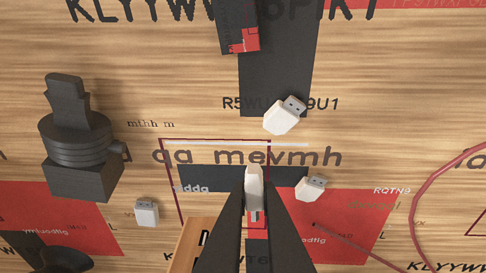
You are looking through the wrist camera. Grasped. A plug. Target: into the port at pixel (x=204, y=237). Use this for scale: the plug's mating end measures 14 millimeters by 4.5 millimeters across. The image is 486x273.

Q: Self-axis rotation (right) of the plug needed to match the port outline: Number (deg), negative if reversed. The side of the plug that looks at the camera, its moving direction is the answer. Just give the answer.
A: 0

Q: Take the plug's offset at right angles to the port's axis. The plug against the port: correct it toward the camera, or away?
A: away

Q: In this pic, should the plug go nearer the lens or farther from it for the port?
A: Farther

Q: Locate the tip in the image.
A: (255, 214)

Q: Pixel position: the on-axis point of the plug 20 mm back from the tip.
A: (254, 185)

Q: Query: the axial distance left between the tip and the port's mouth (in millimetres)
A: 17.6
